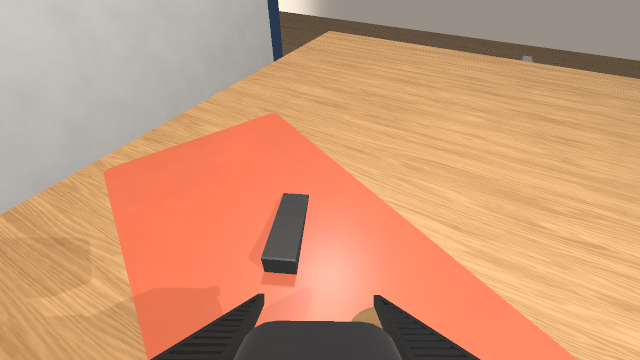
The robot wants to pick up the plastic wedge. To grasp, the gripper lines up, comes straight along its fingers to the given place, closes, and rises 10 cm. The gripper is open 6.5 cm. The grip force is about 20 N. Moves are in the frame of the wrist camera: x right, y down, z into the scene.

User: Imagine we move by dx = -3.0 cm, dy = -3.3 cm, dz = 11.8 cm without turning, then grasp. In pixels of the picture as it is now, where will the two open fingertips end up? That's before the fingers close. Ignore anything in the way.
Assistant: (259, 216) and (322, 216)

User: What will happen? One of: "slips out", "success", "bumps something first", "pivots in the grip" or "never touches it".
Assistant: success

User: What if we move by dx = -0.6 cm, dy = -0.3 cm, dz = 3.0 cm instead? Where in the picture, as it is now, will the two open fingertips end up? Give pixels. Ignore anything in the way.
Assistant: (265, 276) and (357, 277)

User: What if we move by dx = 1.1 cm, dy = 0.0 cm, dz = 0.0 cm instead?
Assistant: (282, 298) and (391, 300)

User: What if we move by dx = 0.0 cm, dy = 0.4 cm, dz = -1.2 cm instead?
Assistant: (259, 316) and (377, 317)

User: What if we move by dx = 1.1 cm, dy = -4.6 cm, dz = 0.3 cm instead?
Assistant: (283, 221) and (390, 222)
